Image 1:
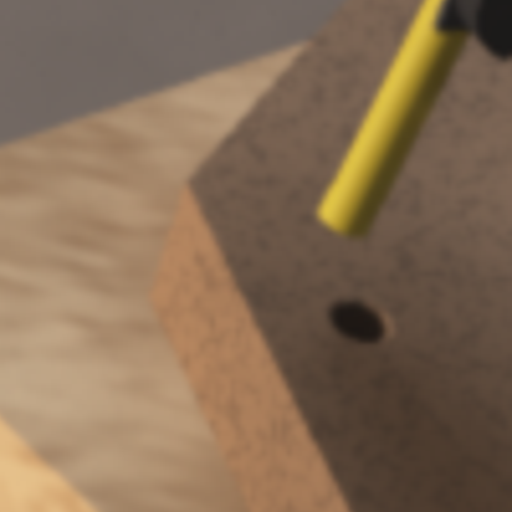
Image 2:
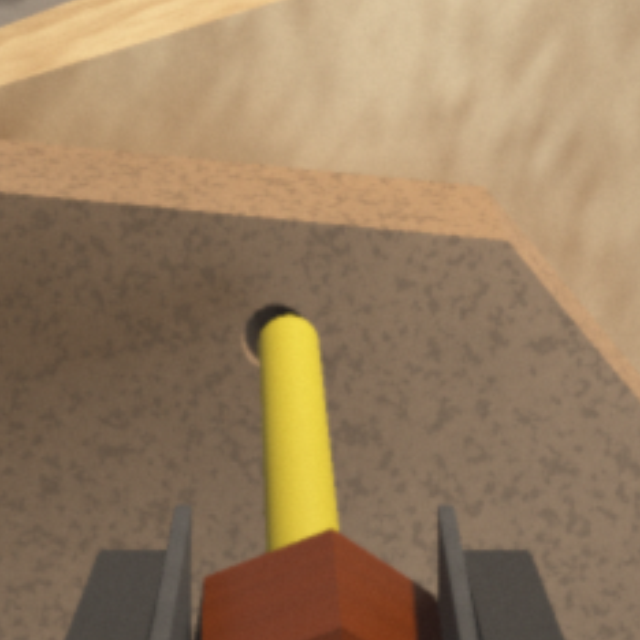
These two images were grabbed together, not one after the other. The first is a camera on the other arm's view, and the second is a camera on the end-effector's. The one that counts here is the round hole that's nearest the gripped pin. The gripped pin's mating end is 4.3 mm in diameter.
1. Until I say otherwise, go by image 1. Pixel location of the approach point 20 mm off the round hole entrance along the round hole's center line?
(428, 139)
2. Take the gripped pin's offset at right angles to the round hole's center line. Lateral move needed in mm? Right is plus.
4.0 mm
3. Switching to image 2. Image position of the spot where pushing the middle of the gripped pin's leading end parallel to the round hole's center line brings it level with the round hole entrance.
(291, 284)
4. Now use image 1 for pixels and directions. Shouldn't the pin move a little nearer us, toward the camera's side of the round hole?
No
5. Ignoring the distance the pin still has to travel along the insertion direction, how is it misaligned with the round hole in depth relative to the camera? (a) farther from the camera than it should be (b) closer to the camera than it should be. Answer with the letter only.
b
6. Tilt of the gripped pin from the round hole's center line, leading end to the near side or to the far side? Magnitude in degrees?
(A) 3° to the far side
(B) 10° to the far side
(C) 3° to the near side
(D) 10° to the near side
D
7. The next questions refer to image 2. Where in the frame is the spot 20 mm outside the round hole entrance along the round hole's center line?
(266, 473)
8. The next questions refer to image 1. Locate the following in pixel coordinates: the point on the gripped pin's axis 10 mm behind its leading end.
(394, 123)
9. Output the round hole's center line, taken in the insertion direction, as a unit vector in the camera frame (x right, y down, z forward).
[-0.35, 0.68, 0.64]
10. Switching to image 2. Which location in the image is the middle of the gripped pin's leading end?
(288, 343)
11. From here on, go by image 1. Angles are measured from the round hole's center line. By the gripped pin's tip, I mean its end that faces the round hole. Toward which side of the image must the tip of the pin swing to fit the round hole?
Right
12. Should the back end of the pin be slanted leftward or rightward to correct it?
It should be slanted leftward.
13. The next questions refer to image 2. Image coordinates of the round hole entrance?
(275, 336)
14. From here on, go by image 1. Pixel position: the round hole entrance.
(360, 320)
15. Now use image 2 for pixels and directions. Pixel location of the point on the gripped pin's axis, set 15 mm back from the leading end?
(299, 500)
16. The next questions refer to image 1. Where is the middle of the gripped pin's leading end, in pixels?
(344, 222)
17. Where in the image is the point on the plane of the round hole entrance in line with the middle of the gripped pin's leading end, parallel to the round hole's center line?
(310, 316)
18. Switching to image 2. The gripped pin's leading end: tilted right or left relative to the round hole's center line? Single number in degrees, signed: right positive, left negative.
-4
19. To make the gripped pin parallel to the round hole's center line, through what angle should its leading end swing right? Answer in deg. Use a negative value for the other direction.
+4
